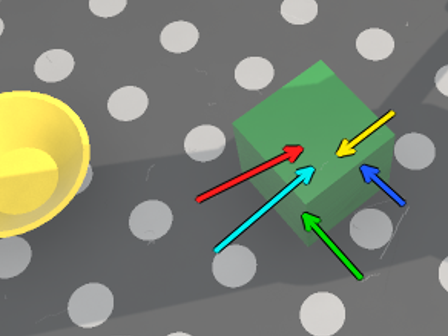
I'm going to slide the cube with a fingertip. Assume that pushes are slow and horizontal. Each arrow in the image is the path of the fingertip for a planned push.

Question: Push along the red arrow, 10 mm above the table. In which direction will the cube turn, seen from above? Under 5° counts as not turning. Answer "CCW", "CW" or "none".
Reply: CW
